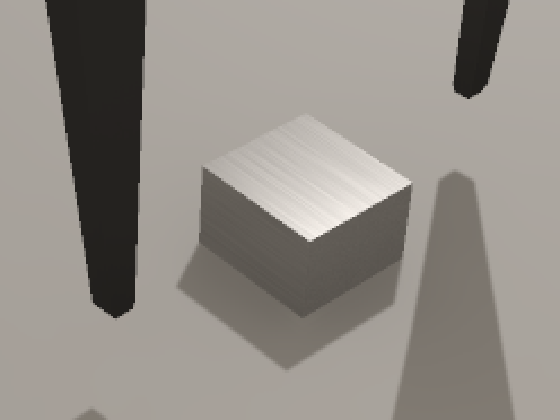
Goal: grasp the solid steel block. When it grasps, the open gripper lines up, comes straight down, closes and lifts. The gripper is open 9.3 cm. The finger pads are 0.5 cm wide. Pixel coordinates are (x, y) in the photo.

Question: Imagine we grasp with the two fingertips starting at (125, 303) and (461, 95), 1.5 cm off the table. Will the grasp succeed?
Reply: Yes
